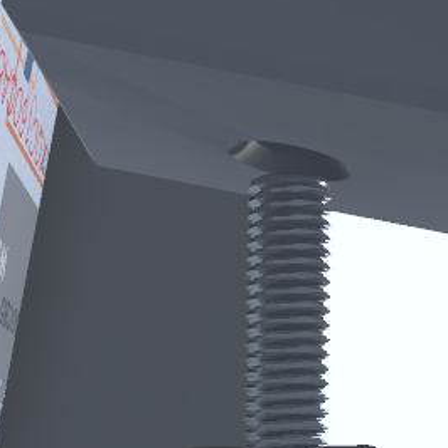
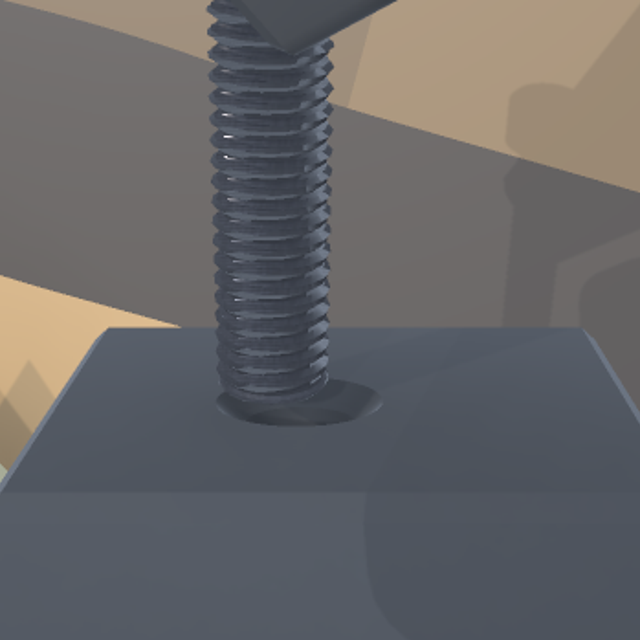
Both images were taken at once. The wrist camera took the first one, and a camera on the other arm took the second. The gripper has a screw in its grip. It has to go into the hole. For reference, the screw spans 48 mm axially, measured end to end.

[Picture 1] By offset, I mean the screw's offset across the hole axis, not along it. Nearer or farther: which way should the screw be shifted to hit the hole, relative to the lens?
Nearer

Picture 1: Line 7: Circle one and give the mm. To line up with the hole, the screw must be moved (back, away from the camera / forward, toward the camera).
Forward, toward the camera, 2 mm

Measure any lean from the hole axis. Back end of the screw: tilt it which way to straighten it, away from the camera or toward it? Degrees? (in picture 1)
Away from the camera, 2°

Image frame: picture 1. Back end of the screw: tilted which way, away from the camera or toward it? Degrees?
Toward the camera, 2°

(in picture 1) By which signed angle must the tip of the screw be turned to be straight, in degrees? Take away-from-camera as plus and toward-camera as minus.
-2°

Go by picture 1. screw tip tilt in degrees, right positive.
-10

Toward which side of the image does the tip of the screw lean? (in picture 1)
Left
